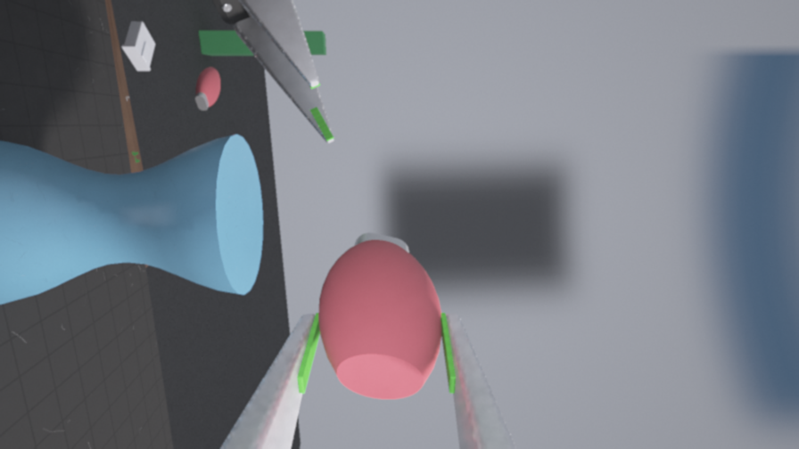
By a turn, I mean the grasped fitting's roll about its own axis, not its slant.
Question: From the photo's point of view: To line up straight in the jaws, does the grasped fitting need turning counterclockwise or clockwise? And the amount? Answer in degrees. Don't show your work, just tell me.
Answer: 15° counterclockwise
